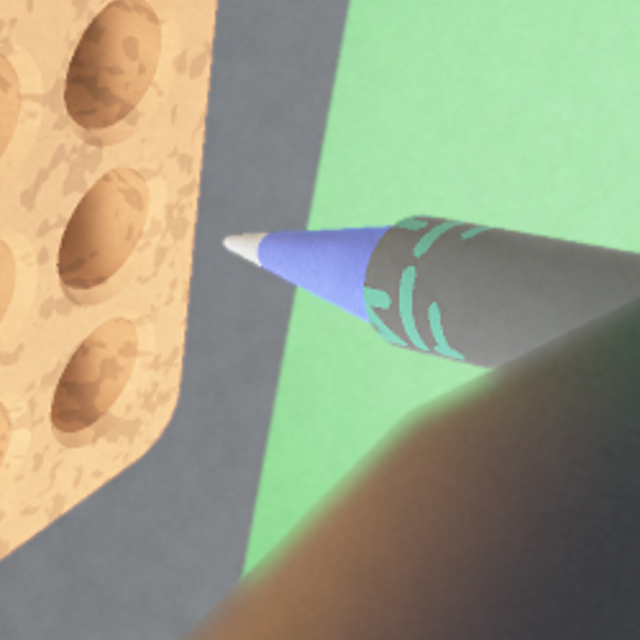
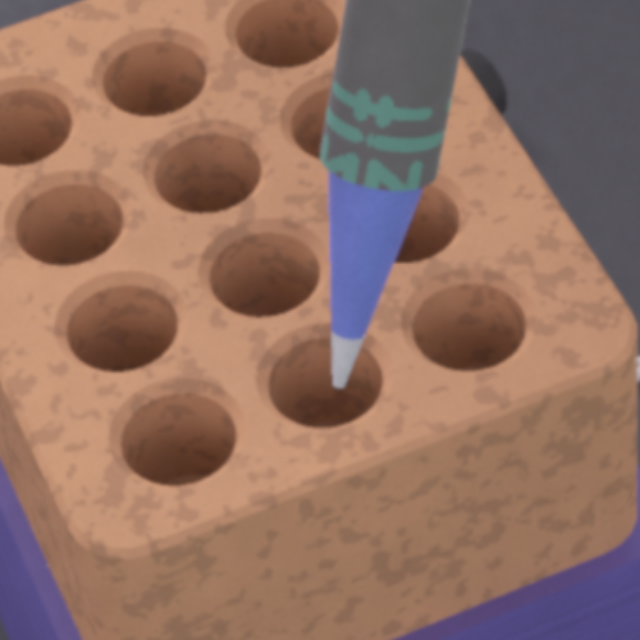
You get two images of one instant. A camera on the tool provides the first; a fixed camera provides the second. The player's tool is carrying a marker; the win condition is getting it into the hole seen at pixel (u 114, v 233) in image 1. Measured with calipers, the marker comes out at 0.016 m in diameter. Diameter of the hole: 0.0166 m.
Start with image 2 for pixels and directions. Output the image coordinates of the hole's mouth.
(324, 375)

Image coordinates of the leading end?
(338, 384)

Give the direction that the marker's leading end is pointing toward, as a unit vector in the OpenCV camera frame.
[-0.14, 0.89, 0.43]

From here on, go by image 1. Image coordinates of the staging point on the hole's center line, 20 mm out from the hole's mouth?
(253, 294)

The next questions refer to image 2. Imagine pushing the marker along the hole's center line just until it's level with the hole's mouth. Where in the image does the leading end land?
(343, 427)

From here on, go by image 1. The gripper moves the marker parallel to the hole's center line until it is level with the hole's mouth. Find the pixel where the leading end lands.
(166, 214)

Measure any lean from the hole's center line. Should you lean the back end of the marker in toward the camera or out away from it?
away

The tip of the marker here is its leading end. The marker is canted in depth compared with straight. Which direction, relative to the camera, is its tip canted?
Away from the camera

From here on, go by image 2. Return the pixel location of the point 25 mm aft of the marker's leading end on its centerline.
(367, 224)

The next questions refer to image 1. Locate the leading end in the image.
(229, 242)

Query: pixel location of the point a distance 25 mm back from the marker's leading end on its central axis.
(362, 270)

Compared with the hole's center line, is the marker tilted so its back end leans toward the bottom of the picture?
No

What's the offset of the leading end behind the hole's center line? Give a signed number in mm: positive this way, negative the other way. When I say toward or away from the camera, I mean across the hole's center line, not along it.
+8.5

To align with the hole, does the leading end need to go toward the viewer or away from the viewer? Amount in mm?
8.5 mm toward

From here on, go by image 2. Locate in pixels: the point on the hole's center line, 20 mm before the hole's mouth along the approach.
(313, 285)

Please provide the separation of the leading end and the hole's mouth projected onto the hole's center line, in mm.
9.7

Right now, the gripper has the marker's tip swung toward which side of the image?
Left

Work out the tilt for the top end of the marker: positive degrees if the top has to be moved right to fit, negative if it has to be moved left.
-15°
